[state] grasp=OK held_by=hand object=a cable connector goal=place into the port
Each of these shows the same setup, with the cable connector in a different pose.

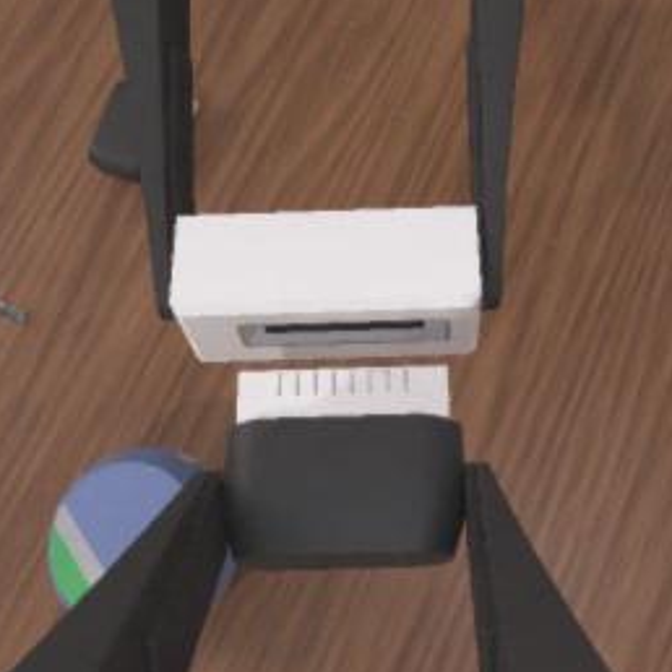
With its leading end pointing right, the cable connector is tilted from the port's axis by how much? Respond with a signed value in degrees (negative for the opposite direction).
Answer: 0.0
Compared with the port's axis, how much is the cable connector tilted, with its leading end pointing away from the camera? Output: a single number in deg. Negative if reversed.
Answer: 0.0
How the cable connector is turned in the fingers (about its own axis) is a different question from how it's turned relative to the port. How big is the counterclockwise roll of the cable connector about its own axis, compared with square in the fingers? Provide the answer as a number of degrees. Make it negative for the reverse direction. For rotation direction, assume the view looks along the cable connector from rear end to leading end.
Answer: 0.0
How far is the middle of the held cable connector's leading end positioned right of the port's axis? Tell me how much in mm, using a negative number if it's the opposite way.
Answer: 0.0
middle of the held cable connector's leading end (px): (344,376)
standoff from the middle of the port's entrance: 7.0 mm

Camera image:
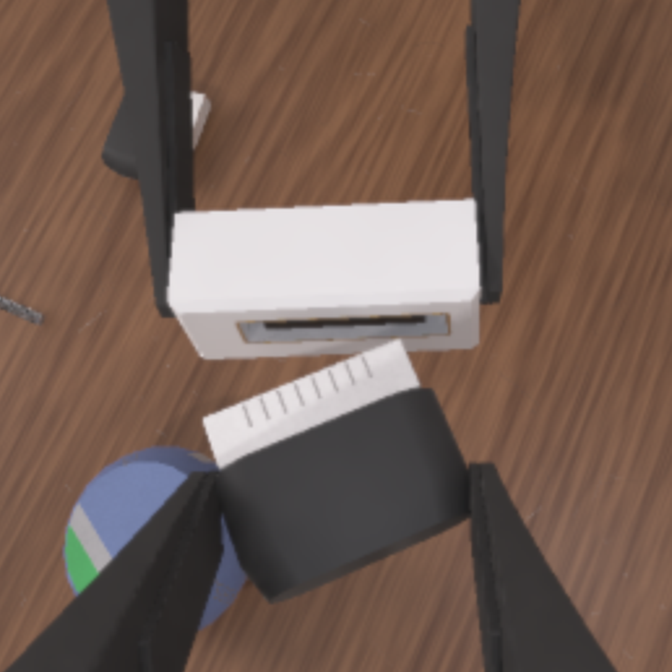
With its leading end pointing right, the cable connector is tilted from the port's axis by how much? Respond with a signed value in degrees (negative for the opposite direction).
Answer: -21.6
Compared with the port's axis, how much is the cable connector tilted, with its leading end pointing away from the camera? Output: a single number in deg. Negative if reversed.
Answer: -2.4
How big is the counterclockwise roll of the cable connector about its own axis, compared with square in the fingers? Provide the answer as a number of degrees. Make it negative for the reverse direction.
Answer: -0.8
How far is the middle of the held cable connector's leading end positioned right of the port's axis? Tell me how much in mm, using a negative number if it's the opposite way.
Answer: -5.9
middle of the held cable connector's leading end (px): (304,384)
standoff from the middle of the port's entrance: 8.7 mm

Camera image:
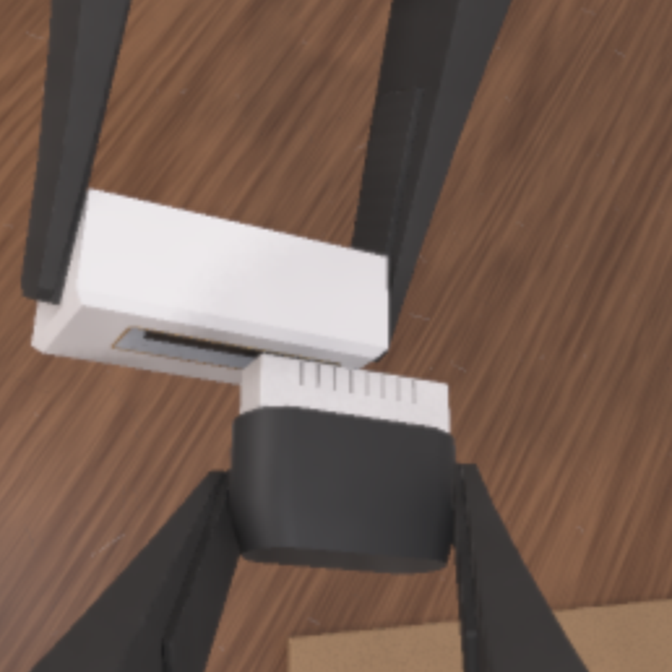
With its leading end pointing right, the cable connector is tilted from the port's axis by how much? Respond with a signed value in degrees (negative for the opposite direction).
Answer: 0.0
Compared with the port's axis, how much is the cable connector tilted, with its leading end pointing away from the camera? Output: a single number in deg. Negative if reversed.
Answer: 0.0
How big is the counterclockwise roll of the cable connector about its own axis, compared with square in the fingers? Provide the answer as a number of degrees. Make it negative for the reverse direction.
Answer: -30.6
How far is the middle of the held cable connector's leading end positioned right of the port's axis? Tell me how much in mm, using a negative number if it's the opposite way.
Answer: 17.4
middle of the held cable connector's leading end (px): (347,376)
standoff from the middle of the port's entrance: 0.2 mm

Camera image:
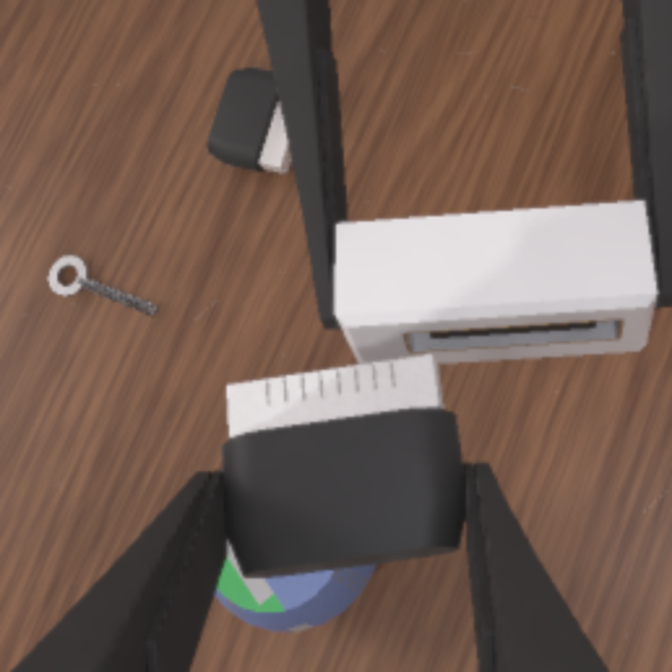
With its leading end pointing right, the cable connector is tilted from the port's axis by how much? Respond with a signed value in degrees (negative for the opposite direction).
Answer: -5.0
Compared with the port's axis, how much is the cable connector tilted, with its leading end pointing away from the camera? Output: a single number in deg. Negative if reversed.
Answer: -3.2
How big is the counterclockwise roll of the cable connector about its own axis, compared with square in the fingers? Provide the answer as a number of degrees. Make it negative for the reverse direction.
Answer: 6.7
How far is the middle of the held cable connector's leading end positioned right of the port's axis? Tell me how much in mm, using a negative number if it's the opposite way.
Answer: -26.9
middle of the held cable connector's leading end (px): (333,375)
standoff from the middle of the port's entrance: 4.4 mm

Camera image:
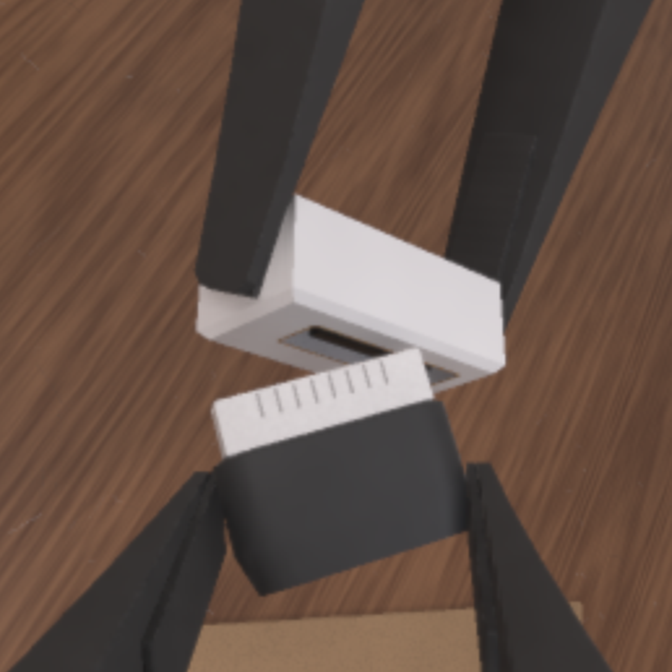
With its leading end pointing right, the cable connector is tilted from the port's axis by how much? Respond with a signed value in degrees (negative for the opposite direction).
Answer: -15.9
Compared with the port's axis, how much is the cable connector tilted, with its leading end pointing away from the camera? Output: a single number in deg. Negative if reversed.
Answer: -12.2
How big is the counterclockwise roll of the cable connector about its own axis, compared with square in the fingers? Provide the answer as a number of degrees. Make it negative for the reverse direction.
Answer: -14.0
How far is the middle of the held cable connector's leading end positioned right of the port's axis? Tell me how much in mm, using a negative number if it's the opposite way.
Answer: -8.7
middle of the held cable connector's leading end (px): (315,377)
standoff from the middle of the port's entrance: 6.3 mm

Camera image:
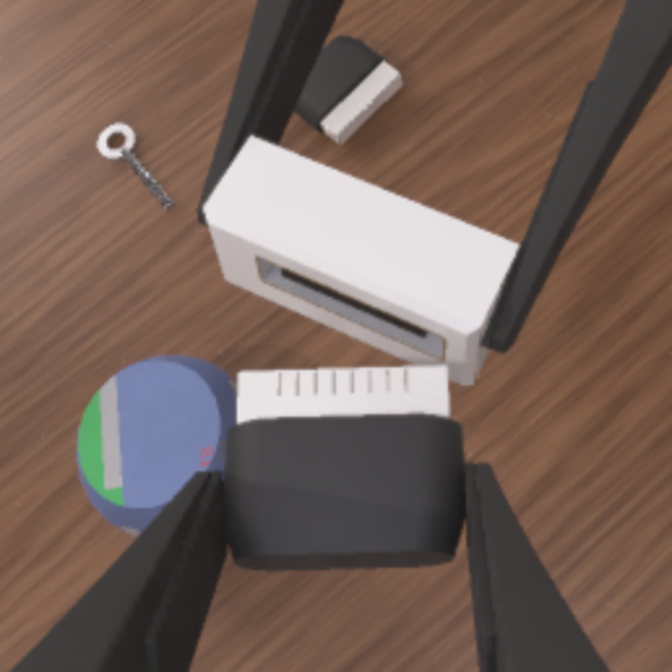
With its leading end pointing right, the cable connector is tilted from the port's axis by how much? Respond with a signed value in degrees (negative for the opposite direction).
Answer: -26.6
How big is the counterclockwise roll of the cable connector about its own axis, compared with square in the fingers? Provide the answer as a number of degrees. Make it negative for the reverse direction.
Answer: 0.0
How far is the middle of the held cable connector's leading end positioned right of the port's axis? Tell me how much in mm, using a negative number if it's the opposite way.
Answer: 4.3
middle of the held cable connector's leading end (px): (344,376)
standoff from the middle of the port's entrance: 9.3 mm

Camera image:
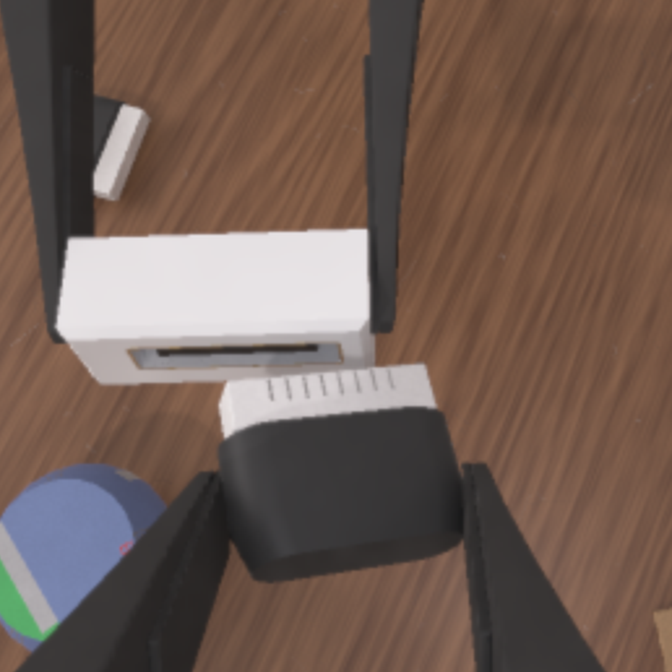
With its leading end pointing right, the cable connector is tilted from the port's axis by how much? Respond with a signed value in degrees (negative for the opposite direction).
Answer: -11.5
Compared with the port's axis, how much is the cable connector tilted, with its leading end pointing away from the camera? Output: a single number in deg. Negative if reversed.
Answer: 6.2
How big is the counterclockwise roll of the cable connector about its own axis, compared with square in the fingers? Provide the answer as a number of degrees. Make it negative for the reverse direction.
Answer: -17.6
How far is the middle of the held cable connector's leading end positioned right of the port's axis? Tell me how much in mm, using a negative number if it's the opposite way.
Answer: 13.2
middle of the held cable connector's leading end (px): (323,383)
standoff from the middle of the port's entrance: 4.4 mm

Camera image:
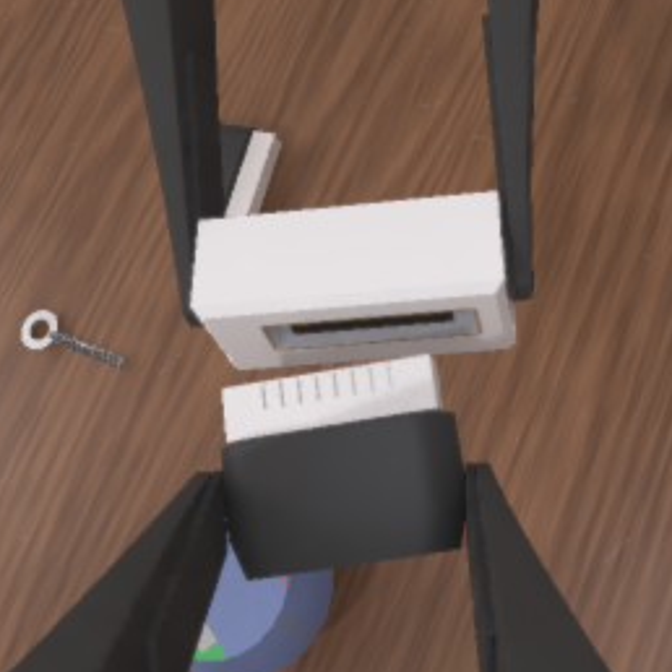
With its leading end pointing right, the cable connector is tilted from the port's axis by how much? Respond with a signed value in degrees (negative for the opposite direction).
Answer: -8.1
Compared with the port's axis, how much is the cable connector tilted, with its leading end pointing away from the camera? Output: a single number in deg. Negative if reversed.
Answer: -14.7
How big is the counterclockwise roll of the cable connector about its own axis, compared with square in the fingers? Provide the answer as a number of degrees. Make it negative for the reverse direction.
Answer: 7.4
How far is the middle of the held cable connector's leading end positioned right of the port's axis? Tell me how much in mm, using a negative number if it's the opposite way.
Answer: -6.2
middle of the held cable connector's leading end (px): (330,374)
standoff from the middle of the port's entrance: 6.5 mm
